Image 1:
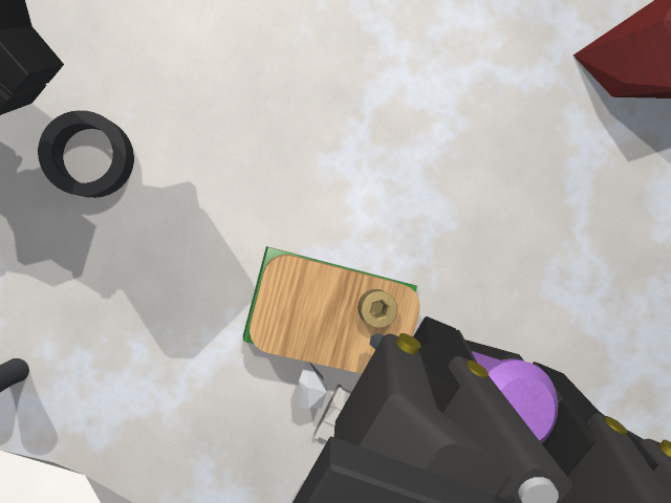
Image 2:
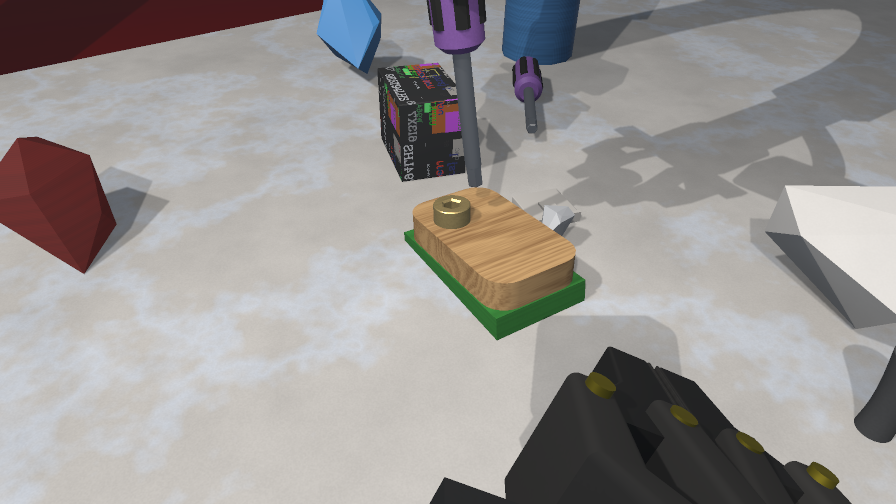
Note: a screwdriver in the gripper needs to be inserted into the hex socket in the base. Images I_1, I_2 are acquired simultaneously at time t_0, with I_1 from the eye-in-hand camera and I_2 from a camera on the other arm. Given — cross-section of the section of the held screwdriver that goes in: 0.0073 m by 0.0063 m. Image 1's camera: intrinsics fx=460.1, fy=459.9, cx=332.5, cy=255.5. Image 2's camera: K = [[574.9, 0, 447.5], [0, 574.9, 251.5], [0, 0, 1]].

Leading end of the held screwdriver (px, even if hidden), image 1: (376, 341)
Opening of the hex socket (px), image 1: (379, 309)
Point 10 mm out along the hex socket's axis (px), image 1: (385, 313)
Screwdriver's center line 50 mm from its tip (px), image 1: (417, 360)
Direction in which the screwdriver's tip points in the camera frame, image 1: [-0.19, 0.05, 0.98]
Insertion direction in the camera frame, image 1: [-0.15, -0.05, 0.99]
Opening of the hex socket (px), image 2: (451, 203)
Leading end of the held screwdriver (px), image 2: (475, 184)
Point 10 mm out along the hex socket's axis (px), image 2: (451, 184)
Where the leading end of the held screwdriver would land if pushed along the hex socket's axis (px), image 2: (475, 195)
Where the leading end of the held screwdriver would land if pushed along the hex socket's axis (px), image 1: (373, 338)
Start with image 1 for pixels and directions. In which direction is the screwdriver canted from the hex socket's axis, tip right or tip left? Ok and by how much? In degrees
Left, 2 degrees
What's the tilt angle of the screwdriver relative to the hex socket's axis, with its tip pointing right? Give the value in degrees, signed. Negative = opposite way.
-2
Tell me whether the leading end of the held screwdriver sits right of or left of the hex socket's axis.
Left
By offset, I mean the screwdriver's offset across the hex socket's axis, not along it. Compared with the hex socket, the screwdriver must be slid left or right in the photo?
Right
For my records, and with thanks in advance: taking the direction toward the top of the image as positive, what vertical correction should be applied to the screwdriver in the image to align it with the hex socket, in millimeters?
+13.1 mm
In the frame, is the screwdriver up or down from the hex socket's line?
It's down from the line in the frame.
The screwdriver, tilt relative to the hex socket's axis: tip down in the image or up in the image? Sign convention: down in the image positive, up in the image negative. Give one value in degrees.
6
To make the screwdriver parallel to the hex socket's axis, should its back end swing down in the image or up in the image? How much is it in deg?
Down, 6 degrees
